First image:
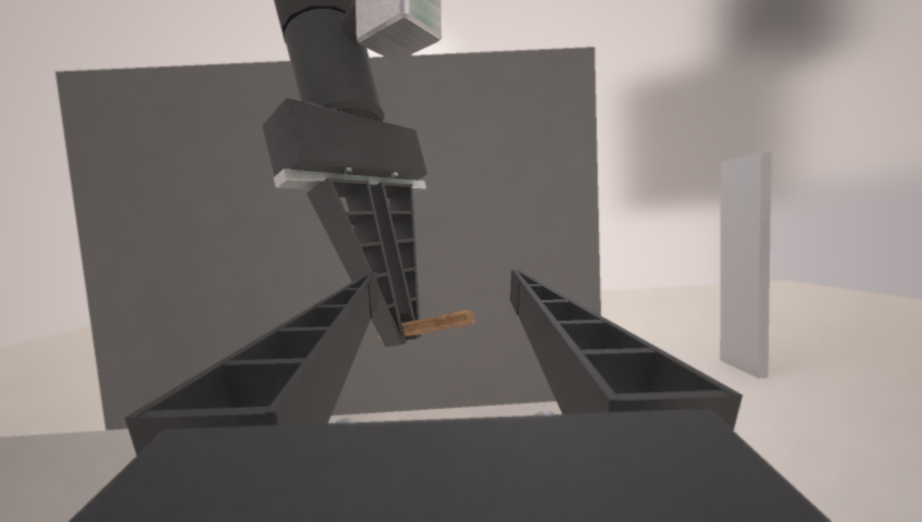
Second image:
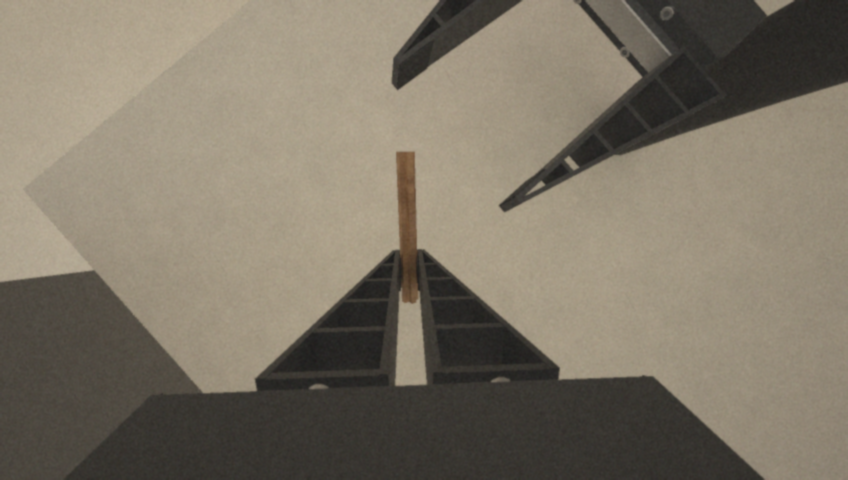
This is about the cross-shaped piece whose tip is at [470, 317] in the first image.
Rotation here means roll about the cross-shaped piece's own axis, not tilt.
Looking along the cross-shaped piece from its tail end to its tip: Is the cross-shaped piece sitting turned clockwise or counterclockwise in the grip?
clockwise
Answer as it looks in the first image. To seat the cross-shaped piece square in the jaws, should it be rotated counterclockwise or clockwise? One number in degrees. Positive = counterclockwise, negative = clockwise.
-30
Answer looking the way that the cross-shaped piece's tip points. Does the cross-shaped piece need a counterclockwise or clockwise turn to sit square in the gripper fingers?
counterclockwise
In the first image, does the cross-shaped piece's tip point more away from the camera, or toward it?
toward
